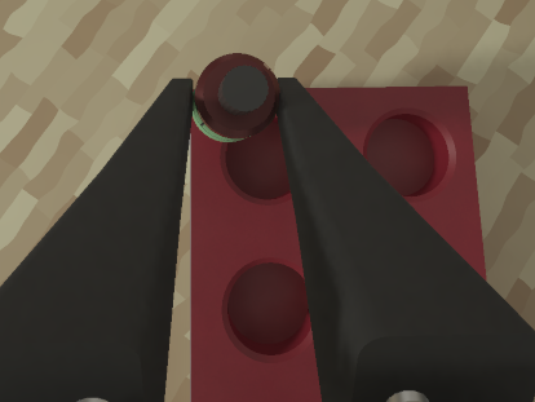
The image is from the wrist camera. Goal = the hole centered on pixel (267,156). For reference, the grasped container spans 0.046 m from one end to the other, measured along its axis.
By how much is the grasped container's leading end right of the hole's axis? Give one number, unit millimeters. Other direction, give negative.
-14.8
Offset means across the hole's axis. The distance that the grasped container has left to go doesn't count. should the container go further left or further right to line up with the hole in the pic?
further right
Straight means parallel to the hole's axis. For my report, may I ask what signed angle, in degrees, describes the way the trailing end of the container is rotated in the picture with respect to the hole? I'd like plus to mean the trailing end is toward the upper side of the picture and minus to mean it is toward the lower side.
-2.8°
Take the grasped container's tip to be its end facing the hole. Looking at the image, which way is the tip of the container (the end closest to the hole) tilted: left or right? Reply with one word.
left
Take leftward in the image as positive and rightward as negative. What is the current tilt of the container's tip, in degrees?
6.1°
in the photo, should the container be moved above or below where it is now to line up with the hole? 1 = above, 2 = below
2
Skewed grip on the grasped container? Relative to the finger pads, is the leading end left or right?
left
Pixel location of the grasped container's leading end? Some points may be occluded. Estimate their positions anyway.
(226, 106)
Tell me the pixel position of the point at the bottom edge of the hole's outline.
(267, 199)
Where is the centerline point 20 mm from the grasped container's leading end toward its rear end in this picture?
(233, 99)
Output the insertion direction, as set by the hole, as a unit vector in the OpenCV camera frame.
[-0.03, 0.19, 0.98]
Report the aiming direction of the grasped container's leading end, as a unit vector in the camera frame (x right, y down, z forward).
[-0.14, 0.14, 0.98]
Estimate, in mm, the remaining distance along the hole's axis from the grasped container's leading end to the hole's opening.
Unclear when looking along the axis: probably 0 to 17 mm. A side view would help.
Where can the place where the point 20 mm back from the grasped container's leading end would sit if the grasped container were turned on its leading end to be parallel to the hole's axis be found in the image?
(226, 96)
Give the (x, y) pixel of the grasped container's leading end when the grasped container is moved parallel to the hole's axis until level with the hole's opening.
(226, 112)
